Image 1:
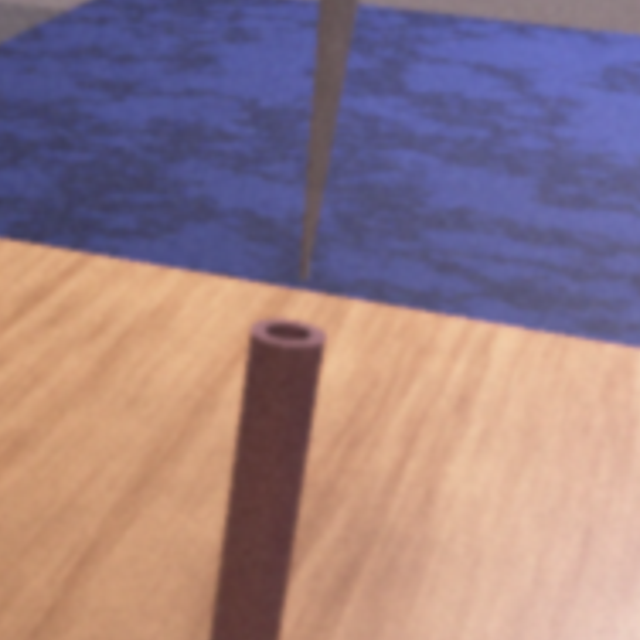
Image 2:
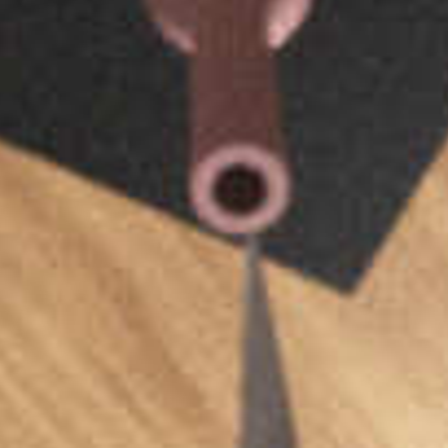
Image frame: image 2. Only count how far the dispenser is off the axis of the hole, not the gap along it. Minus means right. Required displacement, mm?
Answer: 1 mm
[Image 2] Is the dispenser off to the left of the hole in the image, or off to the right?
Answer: It's off to the right.
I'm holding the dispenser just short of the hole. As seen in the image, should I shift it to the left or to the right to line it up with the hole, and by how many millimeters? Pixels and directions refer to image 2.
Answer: To the left, 1 mm
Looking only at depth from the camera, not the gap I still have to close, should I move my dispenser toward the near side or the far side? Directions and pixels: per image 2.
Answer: Toward the near side.
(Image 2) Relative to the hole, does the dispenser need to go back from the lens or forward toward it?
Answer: Forward toward the lens, 3 mm.
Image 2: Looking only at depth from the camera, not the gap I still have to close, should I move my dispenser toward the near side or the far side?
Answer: Toward the near side.
